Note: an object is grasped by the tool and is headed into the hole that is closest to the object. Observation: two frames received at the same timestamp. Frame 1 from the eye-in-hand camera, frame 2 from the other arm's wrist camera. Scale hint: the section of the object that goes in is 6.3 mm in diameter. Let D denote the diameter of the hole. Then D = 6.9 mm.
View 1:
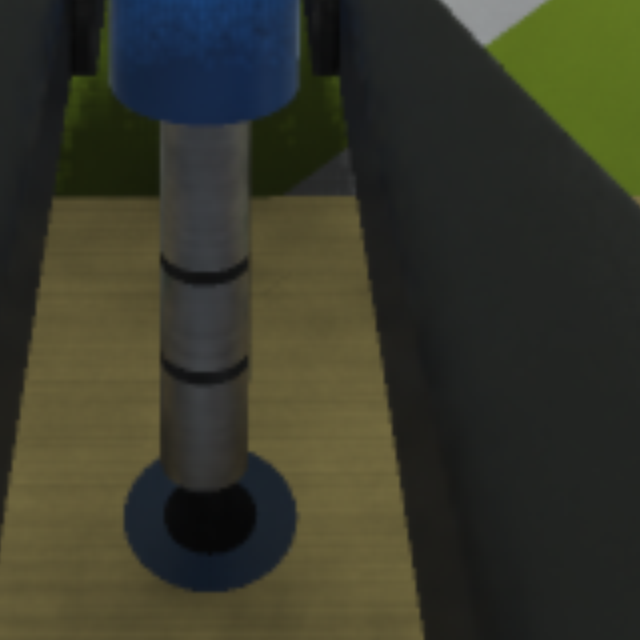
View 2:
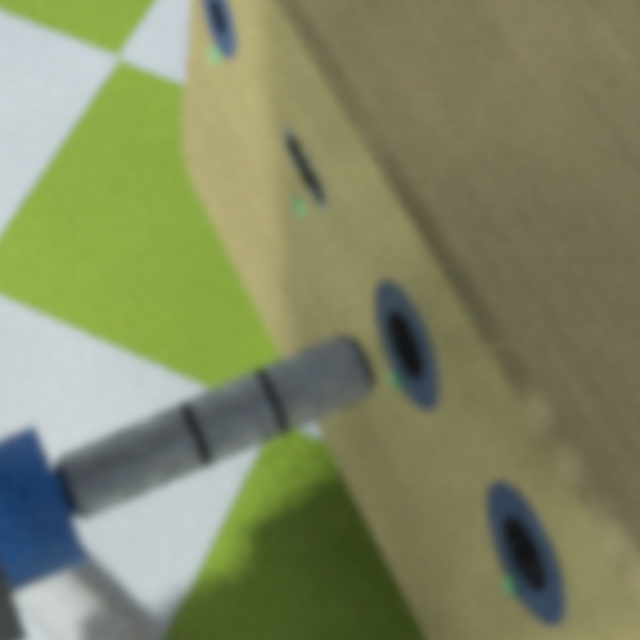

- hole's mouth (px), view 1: (210, 514)
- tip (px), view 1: (204, 472)
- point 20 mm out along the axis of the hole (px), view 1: (209, 294)
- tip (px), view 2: (365, 360)
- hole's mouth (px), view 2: (405, 345)
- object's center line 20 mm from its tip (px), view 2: (164, 447)
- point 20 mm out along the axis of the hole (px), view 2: (206, 412)
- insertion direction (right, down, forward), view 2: [0.93, -0.27, 0.24]
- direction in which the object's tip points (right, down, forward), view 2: [0.92, -0.38, 0.10]
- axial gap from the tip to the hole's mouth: 4 mm
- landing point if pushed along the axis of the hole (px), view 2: (408, 345)
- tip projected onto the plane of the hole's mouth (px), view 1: (205, 519)

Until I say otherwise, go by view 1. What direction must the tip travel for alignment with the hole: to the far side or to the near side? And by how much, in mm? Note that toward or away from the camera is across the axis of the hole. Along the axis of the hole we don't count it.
0 mm

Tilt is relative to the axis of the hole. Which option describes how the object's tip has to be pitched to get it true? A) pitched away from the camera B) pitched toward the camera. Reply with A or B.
A

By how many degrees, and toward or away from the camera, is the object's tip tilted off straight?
10 degrees, toward the camera.
